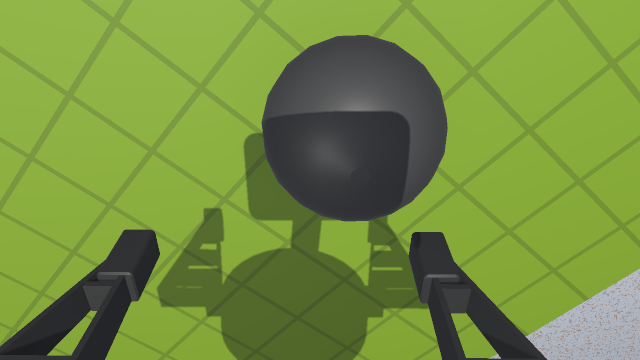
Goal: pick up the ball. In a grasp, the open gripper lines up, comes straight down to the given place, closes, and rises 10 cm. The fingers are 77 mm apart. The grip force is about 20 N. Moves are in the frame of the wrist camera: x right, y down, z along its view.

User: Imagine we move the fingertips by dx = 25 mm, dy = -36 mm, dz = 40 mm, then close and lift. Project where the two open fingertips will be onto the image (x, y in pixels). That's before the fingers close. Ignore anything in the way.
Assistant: [257, 137] and [451, 138]

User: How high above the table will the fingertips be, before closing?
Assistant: 42 mm

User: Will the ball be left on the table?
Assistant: No

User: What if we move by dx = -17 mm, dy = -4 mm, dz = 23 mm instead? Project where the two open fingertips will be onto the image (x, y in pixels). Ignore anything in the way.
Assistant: [135, 222] and [350, 223]

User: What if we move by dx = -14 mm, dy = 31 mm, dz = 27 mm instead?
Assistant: [148, 317] and [358, 319]
